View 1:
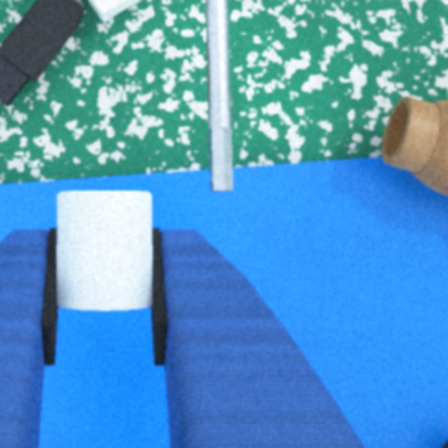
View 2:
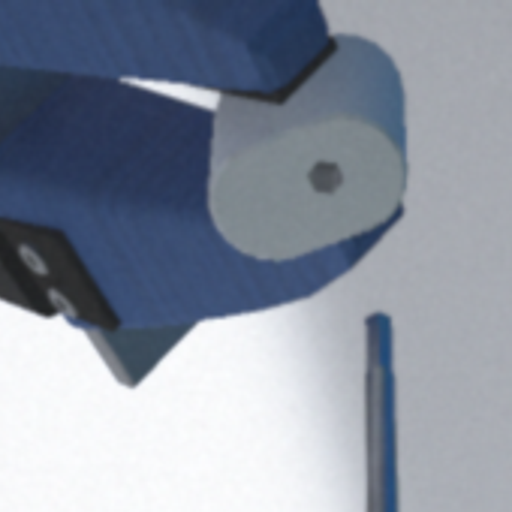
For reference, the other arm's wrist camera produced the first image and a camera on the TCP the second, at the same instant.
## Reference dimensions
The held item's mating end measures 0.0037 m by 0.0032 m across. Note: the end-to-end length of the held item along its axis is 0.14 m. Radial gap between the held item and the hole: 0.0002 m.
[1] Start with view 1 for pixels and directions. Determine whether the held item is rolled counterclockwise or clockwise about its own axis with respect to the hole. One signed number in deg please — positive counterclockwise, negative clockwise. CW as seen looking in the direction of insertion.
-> -20.9
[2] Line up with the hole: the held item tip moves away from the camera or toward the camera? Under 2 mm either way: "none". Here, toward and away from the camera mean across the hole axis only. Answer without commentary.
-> none
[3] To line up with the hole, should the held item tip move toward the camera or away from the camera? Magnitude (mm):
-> 0.0 mm
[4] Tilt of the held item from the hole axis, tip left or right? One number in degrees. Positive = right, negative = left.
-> -0.3
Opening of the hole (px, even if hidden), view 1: (99, 193)
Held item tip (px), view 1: (221, 192)
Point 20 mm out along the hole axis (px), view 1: (99, 69)
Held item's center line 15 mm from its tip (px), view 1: (219, 97)
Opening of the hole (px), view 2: (325, 177)
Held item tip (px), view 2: (378, 323)
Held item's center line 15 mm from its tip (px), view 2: (380, 407)
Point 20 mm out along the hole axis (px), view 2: (324, 293)
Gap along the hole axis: 0.2 mm
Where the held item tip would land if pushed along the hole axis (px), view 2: (378, 322)
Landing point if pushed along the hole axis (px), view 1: (221, 193)
